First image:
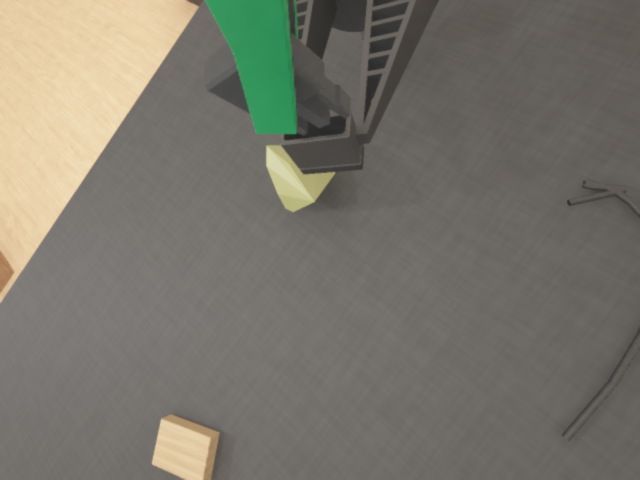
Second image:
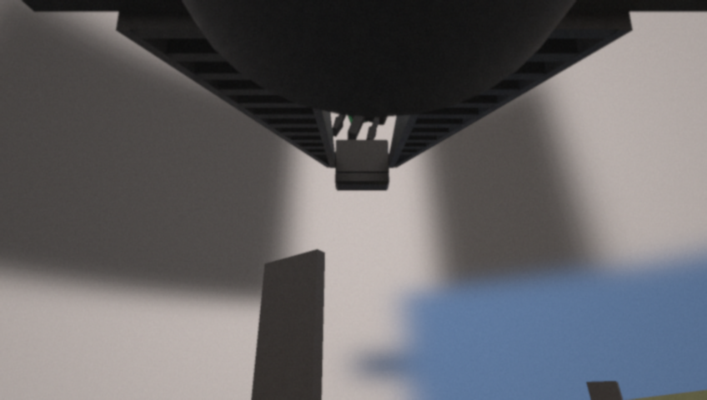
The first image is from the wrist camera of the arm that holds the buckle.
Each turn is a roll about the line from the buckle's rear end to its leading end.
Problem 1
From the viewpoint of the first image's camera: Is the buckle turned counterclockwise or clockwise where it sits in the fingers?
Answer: clockwise
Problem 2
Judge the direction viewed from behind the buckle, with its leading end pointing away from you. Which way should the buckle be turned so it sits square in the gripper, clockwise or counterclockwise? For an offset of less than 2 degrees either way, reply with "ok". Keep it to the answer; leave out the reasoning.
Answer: counterclockwise
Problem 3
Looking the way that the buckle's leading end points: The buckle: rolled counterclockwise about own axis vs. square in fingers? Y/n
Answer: no
